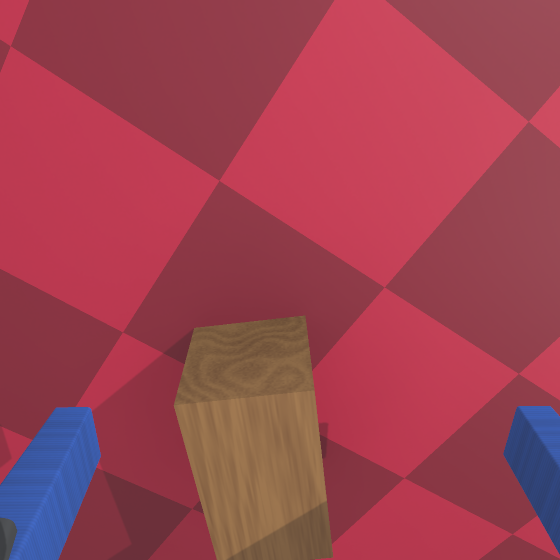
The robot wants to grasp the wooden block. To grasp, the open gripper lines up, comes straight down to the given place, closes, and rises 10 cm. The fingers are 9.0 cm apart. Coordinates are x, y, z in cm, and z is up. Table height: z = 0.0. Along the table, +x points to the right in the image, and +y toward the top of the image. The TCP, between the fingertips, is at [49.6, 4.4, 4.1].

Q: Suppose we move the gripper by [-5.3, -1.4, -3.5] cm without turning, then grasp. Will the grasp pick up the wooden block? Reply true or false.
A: false
